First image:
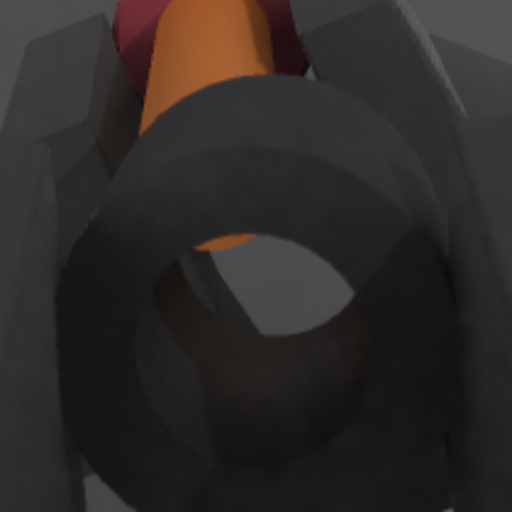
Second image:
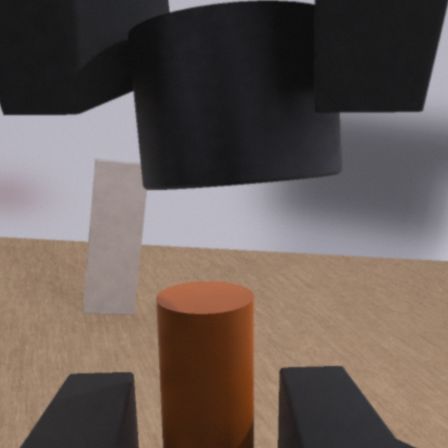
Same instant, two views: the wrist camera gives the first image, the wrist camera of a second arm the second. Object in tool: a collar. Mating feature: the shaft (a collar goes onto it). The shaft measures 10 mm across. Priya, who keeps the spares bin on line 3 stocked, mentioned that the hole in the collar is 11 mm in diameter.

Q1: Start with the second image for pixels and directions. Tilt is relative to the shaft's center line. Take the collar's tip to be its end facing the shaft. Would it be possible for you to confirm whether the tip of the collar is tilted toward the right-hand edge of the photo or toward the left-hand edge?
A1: It is tilted toward the right-hand edge.
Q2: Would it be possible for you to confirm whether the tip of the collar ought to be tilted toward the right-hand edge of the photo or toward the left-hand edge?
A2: It ought to be tilted toward the left-hand edge.
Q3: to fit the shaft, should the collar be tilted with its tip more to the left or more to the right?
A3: left
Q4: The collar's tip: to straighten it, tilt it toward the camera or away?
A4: Away, by 6°.
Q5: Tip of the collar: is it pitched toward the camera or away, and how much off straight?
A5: Toward, 6°
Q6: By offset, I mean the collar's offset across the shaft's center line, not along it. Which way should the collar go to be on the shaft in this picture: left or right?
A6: left
